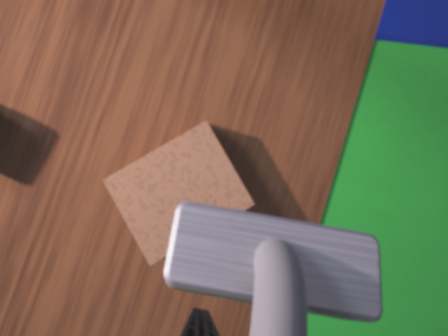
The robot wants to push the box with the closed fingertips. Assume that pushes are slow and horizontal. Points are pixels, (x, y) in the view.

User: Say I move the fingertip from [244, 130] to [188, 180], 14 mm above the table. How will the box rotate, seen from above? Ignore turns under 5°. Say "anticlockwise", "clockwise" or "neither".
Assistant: neither
